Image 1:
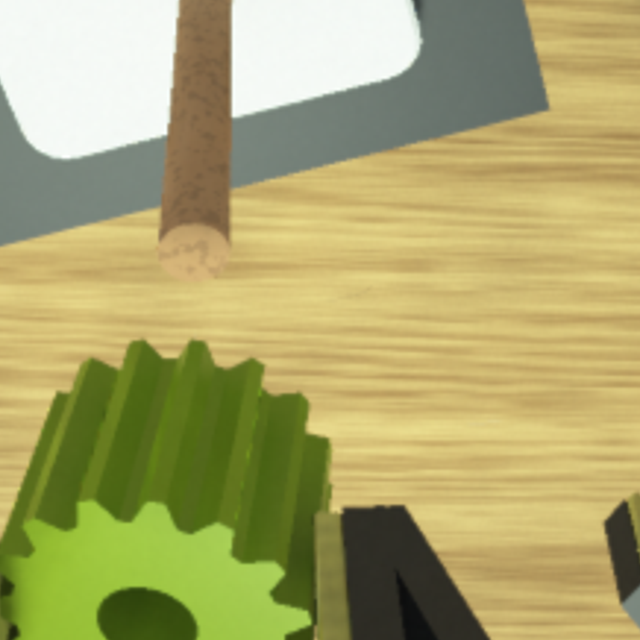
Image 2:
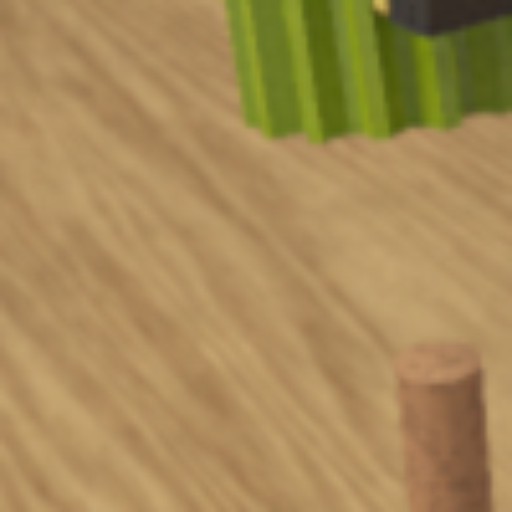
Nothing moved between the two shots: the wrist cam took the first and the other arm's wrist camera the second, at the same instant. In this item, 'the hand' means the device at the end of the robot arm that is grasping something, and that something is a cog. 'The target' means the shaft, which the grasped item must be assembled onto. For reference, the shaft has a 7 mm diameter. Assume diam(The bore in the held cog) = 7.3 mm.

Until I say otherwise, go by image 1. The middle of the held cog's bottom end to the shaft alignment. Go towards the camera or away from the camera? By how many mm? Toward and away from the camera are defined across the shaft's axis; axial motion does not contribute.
towards, 1.2 mm
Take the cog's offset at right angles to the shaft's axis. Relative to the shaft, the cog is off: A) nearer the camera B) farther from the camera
B
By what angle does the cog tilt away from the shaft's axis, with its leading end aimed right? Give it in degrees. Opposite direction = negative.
9
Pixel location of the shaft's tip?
(193, 253)
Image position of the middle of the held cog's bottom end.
(188, 453)
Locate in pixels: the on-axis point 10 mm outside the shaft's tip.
(190, 327)
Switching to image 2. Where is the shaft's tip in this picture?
(438, 361)
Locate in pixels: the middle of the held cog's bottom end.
(402, 96)
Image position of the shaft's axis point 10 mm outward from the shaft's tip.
(428, 248)
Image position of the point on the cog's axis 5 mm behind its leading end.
(392, 31)
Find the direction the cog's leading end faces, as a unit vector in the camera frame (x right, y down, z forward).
[0.12, 0.92, 0.36]
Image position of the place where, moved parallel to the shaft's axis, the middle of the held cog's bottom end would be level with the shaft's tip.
(425, 367)
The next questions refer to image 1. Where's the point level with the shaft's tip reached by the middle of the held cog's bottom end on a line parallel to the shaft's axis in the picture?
(196, 263)
